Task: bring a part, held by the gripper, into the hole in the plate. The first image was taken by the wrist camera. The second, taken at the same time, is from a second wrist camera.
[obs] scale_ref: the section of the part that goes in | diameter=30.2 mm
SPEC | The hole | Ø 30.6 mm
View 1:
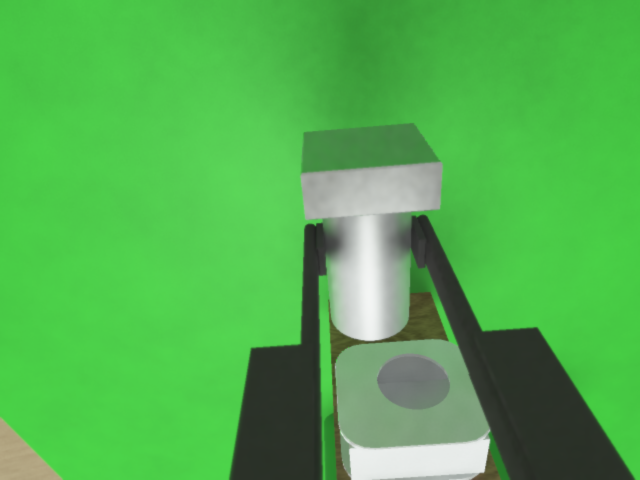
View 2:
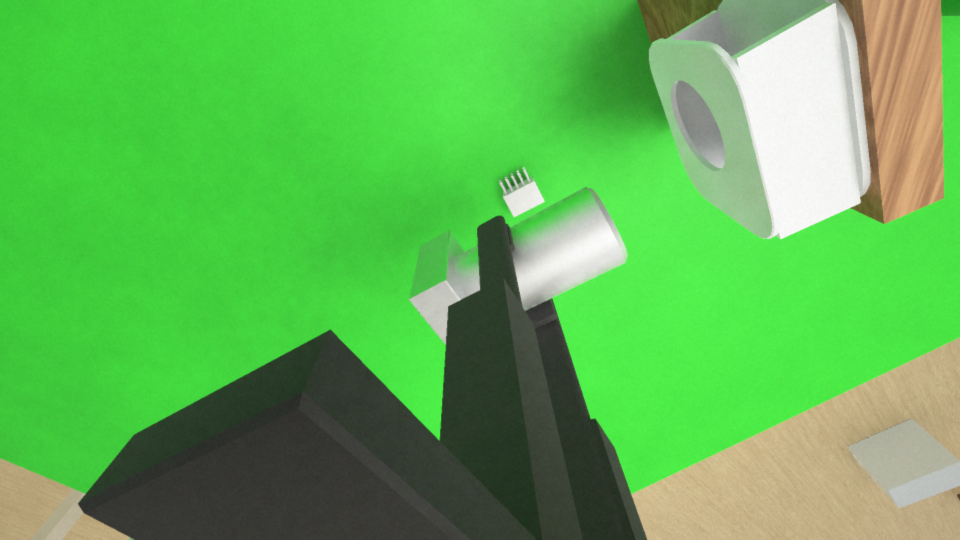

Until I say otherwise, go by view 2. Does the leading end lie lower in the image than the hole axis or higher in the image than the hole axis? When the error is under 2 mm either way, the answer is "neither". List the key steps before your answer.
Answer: Leading end at (609, 222), hole at (696, 126)
Gap along the axis ≈ 34.7 mm
Pushed straight in, it lands at (707, 172)
Its miss has a component of 45.7 px toward the bottom of the picture
Scale that way ≈ 3.12 px/mm
Offset = 45.7 / 3.12 = 14.6 mm
Answer: Lower

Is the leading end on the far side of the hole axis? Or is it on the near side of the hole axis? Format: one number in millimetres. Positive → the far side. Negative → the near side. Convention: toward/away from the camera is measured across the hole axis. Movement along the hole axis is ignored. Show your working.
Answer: View 2: leading end at (609, 222), hole at (696, 126)
View 1: leading end at (369, 316), hole at (413, 379)
Let g be the gap along the axis, d the offset away from view 2's camera, and s the offset downward in view 2
s ≈ 14.6 mm
In view 2 it looks 35.7 mm out along the axis: 0.95 g + 0.31 d - 0.02 s = 35.7
In view 1 it looks -17.5 mm across the axis (right is positive): -0.63 d - 0.77 s = -17.5
Solving: g = 34.6 mm, d = 9.9 mm
Answer: 9.9

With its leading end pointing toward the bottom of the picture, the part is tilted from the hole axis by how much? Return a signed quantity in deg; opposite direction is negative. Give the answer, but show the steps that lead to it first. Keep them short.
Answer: Leading end at (609, 222)
50 mm back along its center line: (486, 285)
If it were straight, that would be at (486, 285)
The difference has a component of 0.0 px toward the top of the picture
At about 2.62 px/mm, that's 0.0 / 2.62 = 0.0 mm
Its tail end leans asin(0.0 / 50) = 0° that way
Answer: 0
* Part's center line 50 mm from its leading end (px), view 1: (366, 201)
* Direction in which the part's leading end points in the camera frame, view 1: [0.08, 0.86, 0.51]
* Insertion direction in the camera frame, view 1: [0.08, 0.86, 0.51]
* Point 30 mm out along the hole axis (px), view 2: (605, 175)
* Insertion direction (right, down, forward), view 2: [0.86, -0.45, -0.24]
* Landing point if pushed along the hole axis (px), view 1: (371, 378)

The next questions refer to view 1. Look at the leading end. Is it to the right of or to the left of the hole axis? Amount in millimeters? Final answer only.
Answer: Left, 17.6 mm

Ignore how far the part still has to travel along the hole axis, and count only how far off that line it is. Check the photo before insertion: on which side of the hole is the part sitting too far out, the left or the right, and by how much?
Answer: The left, 17.6 mm
